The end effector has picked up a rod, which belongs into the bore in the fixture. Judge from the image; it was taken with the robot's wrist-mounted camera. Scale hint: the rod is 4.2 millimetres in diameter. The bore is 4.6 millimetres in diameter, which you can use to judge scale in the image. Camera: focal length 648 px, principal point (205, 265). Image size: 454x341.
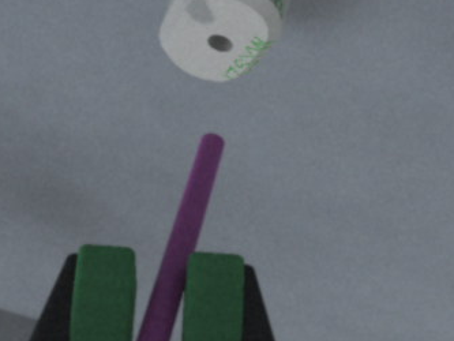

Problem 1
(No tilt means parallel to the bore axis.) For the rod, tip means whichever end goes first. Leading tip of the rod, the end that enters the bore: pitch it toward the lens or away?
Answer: Toward the lens

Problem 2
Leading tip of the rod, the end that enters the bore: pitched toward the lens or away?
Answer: Away

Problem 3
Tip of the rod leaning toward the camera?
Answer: No

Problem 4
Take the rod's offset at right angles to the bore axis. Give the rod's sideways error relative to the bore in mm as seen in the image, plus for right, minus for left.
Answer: +3.5 mm

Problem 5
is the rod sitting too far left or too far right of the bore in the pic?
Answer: too far right
